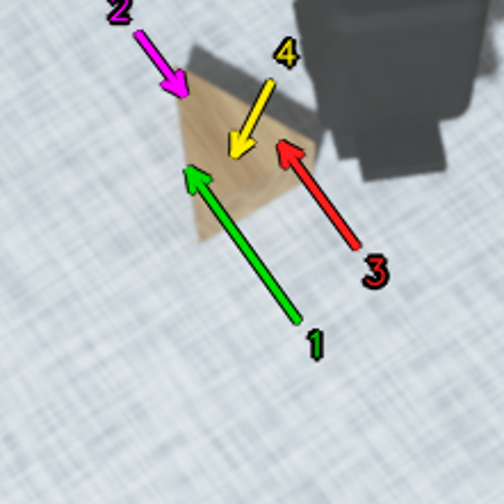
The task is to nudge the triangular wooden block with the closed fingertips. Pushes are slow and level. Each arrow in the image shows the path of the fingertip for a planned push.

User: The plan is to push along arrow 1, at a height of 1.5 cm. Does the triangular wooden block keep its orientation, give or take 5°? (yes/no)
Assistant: no
